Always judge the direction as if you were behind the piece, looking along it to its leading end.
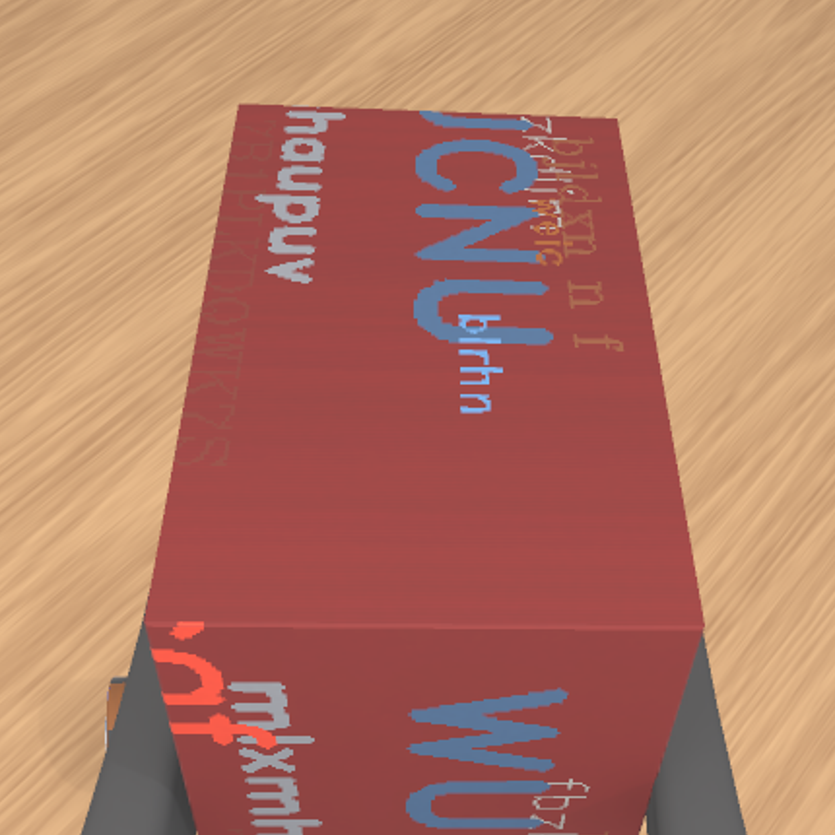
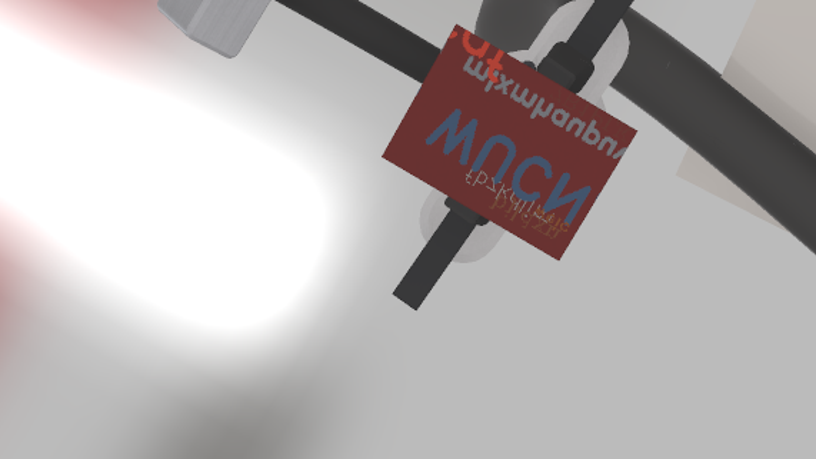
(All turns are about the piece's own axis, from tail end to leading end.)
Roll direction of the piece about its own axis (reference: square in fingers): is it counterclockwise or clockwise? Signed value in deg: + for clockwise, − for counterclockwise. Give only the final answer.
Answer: 4.6
